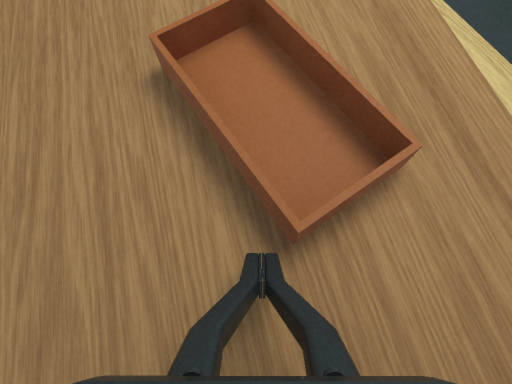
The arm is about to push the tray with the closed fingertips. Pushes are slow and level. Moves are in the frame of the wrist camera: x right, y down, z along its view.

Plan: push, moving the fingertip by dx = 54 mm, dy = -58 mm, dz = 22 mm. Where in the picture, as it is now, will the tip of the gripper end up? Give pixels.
(358, 148)

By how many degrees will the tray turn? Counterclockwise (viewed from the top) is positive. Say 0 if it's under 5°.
34

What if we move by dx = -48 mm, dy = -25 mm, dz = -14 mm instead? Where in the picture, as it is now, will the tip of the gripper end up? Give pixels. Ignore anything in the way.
(152, 211)

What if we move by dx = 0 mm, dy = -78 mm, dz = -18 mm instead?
(262, 87)

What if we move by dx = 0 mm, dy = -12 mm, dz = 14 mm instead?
(261, 232)

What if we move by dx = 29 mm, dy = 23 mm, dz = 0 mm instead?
(322, 309)

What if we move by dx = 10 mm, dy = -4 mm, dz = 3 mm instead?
(281, 252)

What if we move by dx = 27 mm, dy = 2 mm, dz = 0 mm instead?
(318, 264)
